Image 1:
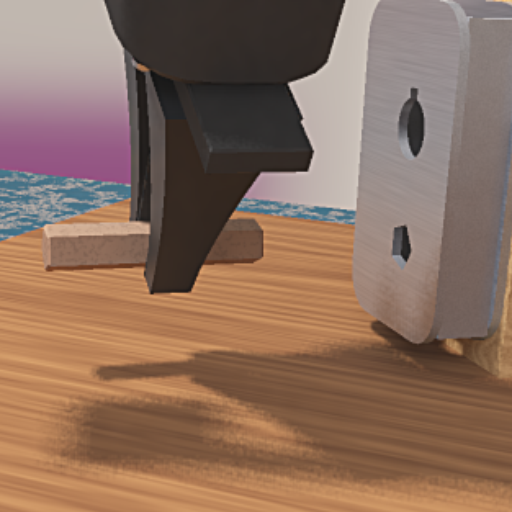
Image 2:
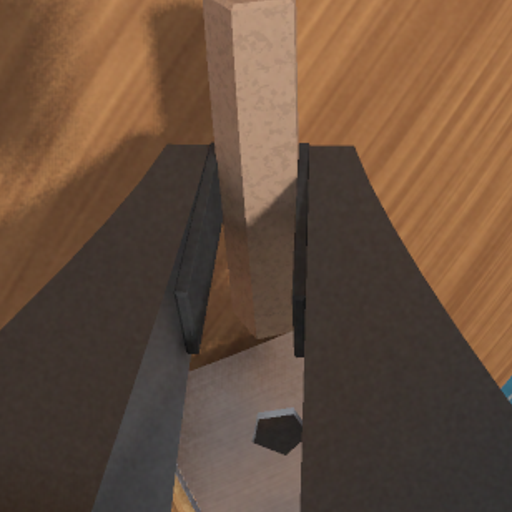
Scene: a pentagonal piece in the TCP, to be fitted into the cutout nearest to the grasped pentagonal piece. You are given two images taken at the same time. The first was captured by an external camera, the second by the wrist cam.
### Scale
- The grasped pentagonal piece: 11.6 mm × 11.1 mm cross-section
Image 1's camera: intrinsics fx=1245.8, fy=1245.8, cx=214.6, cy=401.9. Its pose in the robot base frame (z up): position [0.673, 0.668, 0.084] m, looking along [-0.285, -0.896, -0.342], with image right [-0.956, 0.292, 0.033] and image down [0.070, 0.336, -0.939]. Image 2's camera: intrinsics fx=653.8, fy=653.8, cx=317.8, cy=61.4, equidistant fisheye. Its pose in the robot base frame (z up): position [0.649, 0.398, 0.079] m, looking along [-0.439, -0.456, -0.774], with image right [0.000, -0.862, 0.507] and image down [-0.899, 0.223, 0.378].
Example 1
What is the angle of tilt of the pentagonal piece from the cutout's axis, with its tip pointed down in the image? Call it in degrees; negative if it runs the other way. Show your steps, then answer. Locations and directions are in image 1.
Tip at [257, 241]
50 mm back along its center line: [66, 248]
If it were straight, that would be at [66, 248]
The difference has a component of 0.0 px up in the image
At about 4.07 px/mm, that's 0.0 / 4.07 = 0.0 mm
Its rear end leans asin(0.0 / 50) = 0° that way
So: 0
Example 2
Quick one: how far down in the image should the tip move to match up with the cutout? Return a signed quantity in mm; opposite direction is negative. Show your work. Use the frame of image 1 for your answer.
Tip at [257, 241], cutout at [401, 246]
Gap along the axis ≈ 41.5 mm
Pushed straight in, it lands at [404, 236]
Its miss has a component of 9.6 px up in the image
Scale that way ≈ 3.74 px/mm
Offset = 9.6 / 3.74 = 2.6 mm
So: 2.6
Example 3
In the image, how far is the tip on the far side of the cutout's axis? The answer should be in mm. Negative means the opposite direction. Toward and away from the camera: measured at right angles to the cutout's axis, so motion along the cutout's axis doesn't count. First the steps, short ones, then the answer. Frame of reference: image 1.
Image 1: tip at [257, 241], cutout at [401, 246]
Image 2: tip at [270, 315], cutout at [279, 430]
Let g be the gap along the axis, d the offset away from image 1's camera, and s the offset downward in image 1
s ≈ -2.6 mm
In image 1 it looks 36.6 mm out along the axis: 0.9 g + 0.43 d = 36.6
In image 2 it looks 0.0 mm across the axis (right is positive): 0.79 d - 0.61 s = 0.0
Solving: g = 41.6 mm, d = -2.0 mm
So: -2.0
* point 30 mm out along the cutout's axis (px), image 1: [297, 250]
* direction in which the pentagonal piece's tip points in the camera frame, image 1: [0.96, -0.07, 0.29]
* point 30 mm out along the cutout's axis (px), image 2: [273, 343]
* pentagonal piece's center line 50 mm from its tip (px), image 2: [254, 30]
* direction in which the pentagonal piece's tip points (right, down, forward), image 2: [0.00, 0.90, 0.44]
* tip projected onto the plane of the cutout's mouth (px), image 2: [280, 442]
